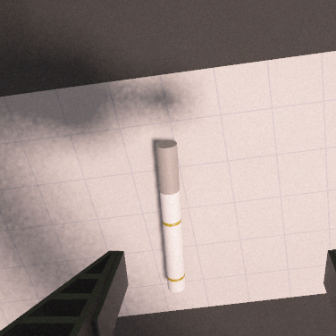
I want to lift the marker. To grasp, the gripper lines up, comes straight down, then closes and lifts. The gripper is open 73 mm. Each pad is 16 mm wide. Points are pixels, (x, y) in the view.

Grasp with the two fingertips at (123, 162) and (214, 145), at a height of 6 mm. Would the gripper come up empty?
No
